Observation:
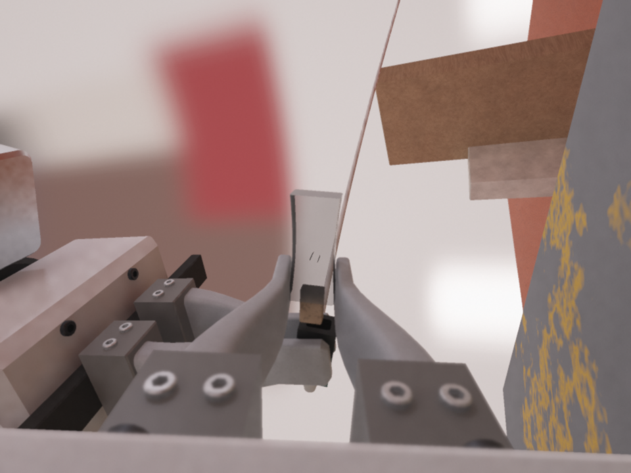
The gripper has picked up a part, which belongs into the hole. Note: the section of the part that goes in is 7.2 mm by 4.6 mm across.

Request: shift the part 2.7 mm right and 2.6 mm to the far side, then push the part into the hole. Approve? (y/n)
No. Swing the part's tail end 4° right and 5° to the near side, pivoting on its tip. Then make that move, and slide it straight in.

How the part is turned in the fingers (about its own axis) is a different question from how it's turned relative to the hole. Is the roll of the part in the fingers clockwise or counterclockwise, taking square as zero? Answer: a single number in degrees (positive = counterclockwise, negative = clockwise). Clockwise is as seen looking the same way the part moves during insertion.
-9
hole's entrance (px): [319, 323]
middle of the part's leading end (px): [311, 319]
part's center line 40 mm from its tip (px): [316, 197]
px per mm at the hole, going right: 3.0
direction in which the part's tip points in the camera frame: [-0.04, 0.94, 0.34]
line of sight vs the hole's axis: 51°
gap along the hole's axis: 3.1 mm
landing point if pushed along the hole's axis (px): [310, 327]
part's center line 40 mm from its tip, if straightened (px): [326, 202]
